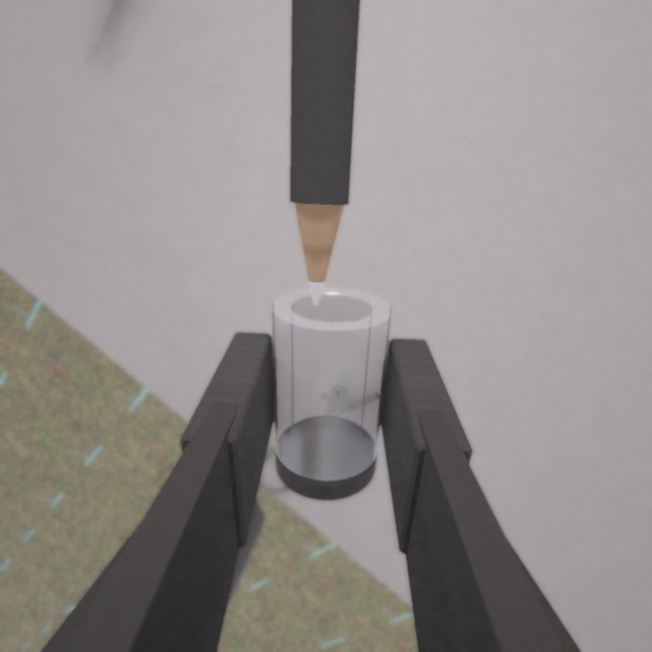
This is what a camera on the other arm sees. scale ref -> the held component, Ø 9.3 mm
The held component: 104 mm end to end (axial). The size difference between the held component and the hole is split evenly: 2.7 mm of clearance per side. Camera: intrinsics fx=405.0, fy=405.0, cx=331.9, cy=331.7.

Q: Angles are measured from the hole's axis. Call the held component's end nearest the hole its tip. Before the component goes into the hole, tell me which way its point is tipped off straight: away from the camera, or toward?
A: Toward
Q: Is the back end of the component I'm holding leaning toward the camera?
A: No.
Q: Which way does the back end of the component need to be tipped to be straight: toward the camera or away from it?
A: The back end needs to be tipped toward the camera.
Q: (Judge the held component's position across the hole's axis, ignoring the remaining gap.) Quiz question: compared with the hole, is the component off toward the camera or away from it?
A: Toward it
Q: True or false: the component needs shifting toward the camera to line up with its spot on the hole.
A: False
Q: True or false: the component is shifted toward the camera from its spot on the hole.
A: True
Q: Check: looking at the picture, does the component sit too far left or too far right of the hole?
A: Too far left
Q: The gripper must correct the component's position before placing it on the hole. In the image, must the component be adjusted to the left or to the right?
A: To the right
